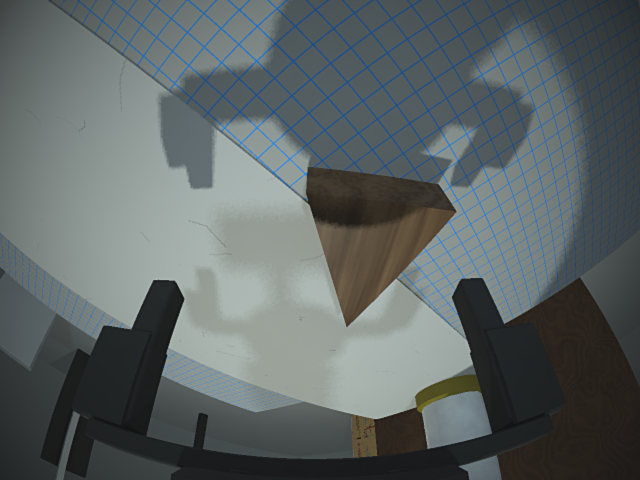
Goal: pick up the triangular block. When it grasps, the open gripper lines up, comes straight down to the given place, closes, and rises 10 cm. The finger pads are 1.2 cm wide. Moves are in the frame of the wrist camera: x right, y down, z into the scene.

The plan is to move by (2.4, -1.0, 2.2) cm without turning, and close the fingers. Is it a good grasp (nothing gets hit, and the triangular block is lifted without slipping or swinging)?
No

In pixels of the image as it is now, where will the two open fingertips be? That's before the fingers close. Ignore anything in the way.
(251, 259) and (477, 256)

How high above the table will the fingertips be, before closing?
2.2 cm

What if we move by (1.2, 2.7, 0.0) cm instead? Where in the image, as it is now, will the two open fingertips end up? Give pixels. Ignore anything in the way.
(213, 354) and (472, 346)

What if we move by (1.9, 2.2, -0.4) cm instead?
(225, 349) and (492, 338)
